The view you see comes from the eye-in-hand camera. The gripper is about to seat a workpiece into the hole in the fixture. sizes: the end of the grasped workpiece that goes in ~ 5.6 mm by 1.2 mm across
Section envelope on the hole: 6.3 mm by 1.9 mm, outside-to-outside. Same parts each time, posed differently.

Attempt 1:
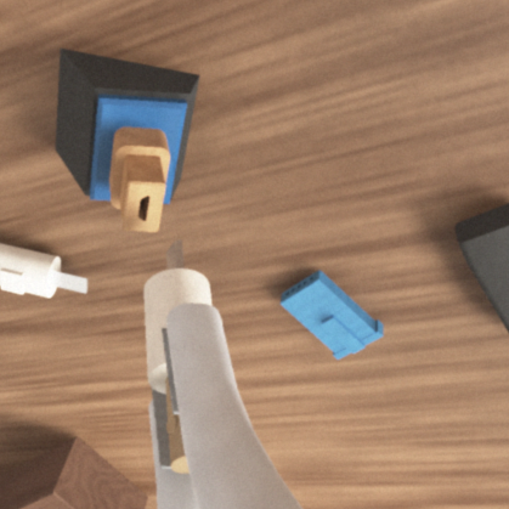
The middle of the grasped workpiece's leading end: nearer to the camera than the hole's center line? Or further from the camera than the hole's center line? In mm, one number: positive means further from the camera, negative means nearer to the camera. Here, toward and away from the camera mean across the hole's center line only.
4.6

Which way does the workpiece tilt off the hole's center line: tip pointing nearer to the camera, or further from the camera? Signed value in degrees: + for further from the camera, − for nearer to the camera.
-12
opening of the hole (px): (143, 208)
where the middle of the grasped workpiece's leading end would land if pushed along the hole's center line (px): (168, 222)

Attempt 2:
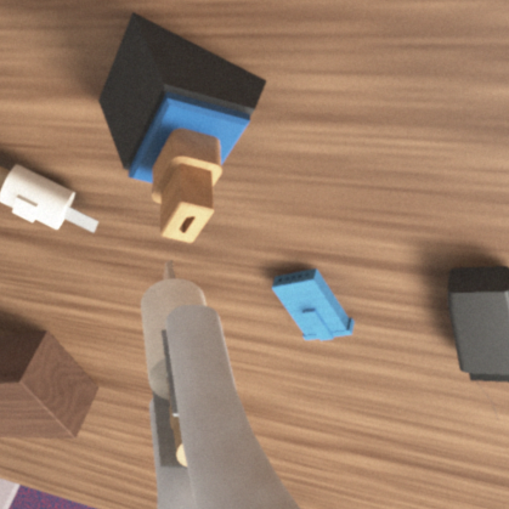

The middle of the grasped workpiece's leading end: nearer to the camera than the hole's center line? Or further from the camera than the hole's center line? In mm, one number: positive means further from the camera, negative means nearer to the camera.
0.3

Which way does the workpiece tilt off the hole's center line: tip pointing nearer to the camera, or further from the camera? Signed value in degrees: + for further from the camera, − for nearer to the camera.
16
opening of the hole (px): (186, 224)
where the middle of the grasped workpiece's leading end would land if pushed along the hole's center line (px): (167, 225)

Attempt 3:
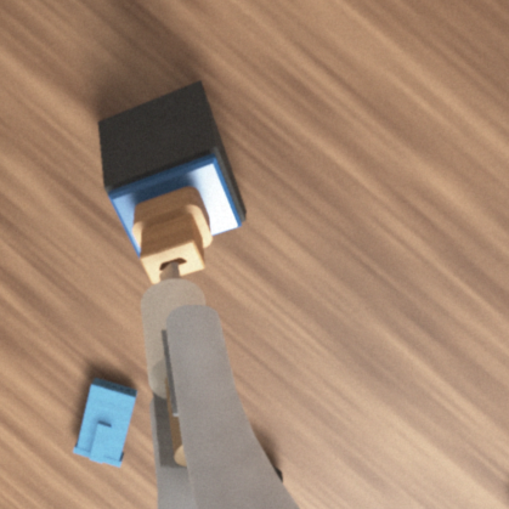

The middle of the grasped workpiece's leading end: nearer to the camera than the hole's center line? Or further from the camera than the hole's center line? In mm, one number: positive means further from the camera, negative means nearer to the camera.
-1.2

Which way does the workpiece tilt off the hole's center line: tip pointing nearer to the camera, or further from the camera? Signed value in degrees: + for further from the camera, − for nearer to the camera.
-4
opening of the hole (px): (172, 263)
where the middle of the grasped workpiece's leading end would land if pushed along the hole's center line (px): (167, 258)

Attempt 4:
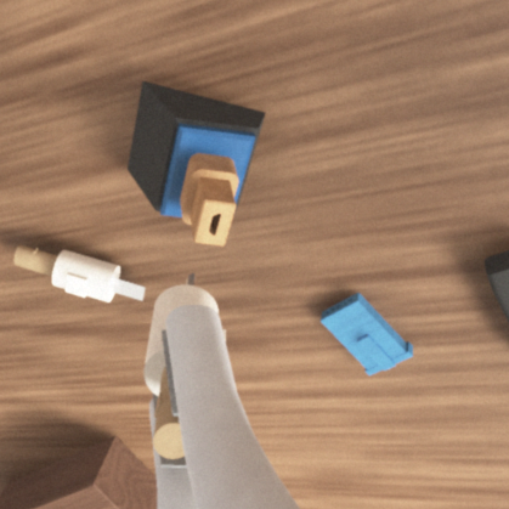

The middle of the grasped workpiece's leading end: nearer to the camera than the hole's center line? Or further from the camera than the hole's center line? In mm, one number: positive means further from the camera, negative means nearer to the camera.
-3.0

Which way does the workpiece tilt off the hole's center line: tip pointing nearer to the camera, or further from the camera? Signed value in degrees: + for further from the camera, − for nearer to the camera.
6
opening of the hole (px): (214, 224)
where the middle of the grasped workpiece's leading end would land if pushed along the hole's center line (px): (181, 218)

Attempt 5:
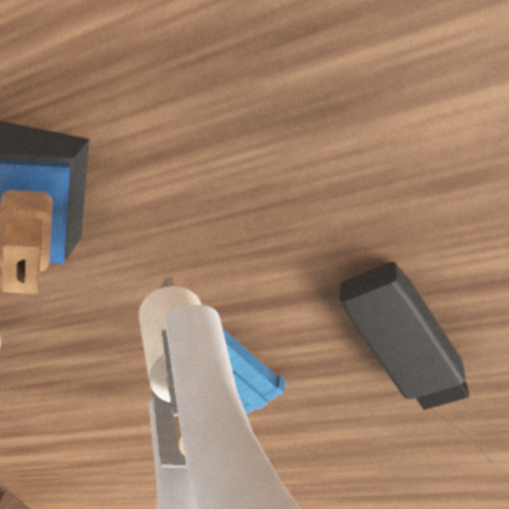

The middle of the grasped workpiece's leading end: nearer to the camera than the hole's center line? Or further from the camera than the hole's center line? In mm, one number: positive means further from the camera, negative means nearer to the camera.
3.5

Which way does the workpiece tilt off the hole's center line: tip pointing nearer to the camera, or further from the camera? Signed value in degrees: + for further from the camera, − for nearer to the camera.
5
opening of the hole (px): (20, 271)
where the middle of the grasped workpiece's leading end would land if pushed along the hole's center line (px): (162, 279)

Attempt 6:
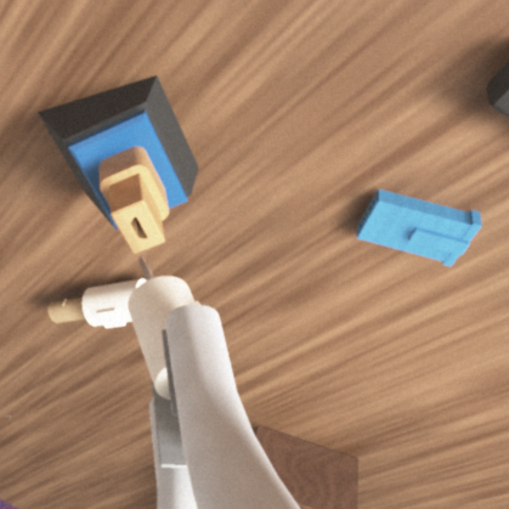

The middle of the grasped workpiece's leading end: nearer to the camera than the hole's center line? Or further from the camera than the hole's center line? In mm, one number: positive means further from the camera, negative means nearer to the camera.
1.6

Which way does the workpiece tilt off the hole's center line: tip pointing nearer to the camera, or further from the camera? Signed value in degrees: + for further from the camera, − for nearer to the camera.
-6
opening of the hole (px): (138, 229)
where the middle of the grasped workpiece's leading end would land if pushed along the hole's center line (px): (140, 234)

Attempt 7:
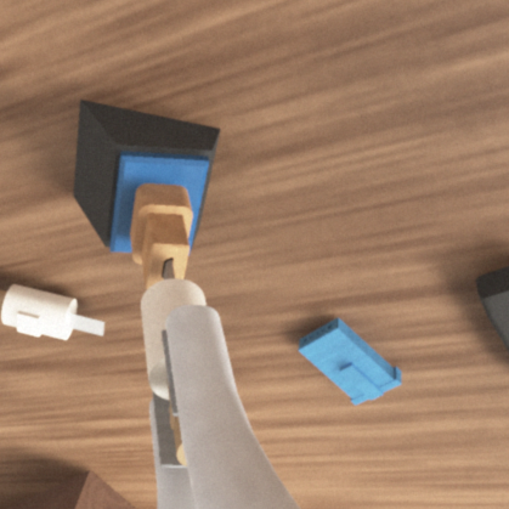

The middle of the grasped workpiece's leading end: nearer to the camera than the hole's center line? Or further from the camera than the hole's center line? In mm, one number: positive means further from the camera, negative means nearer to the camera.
0.0

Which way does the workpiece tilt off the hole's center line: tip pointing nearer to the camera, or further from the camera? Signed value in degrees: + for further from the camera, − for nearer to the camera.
0
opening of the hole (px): (167, 269)
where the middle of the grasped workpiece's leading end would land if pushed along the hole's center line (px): (167, 269)
